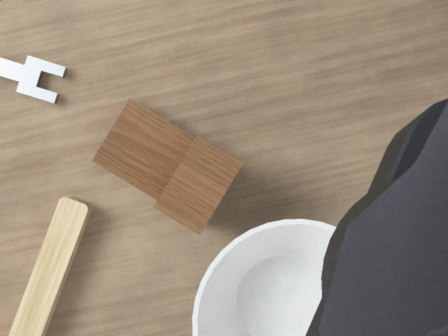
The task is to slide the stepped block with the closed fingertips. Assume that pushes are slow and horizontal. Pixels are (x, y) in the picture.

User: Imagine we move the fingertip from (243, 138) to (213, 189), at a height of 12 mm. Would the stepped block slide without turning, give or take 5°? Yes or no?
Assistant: No

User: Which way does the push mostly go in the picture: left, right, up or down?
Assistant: down
